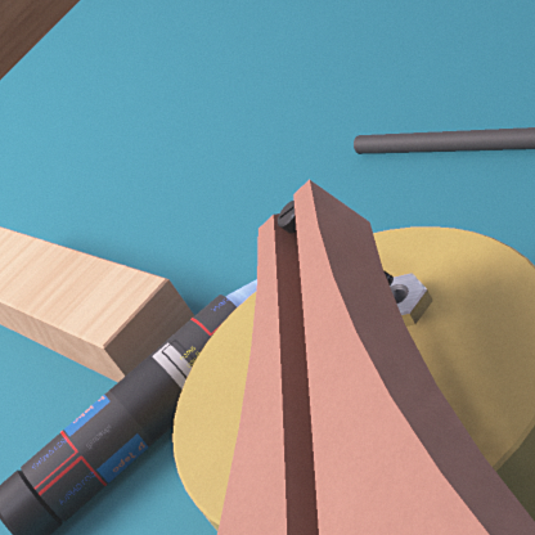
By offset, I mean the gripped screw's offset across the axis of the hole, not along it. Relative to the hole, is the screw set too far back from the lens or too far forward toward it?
Too far back from the lens, 2.2 mm.

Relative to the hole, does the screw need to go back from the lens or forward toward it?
Forward toward the lens, 2.2 mm.

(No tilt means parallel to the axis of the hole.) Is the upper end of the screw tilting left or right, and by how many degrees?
Left, 23 degrees

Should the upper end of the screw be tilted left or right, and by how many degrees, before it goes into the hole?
Right, 23 degrees

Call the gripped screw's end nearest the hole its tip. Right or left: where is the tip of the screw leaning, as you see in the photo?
right

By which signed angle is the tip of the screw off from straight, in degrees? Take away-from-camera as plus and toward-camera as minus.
-4°
